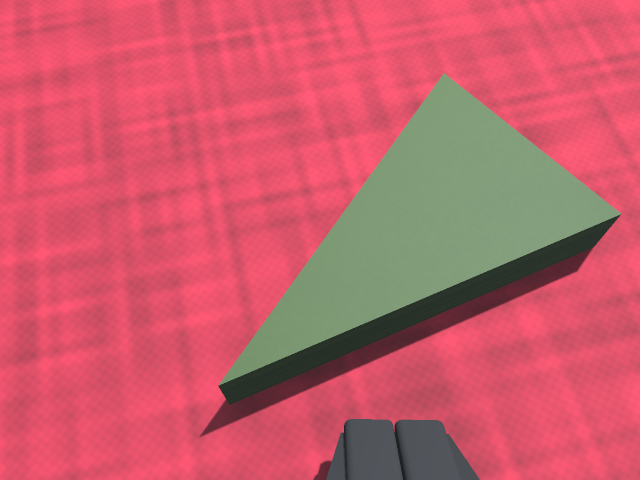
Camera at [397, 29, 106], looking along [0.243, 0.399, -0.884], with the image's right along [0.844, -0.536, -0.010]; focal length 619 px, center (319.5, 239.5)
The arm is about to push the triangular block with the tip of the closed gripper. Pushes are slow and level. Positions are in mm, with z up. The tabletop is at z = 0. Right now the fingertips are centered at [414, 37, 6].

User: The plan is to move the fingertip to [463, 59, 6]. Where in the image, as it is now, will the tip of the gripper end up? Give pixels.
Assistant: [537, 203]

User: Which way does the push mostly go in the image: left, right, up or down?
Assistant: up

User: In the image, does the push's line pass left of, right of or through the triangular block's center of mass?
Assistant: Right of it

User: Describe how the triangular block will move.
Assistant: It slides, and turns counterclockwise by about 15° (seen from above).
